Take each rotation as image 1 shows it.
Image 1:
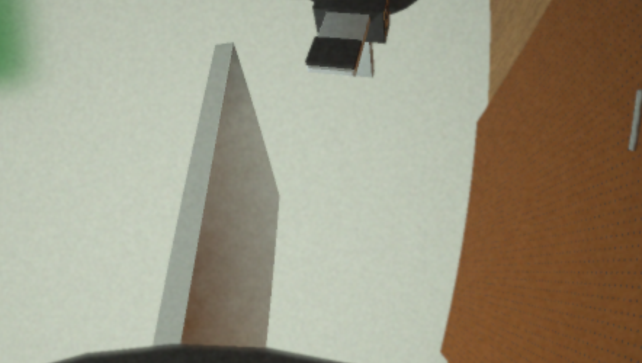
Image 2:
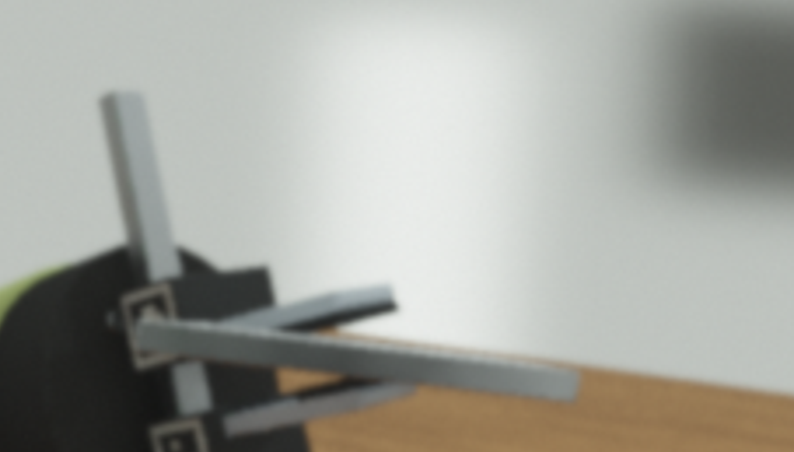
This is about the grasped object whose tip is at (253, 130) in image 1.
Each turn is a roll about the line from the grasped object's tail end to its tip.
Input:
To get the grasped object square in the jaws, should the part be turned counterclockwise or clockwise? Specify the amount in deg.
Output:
Clockwise, 20 degrees
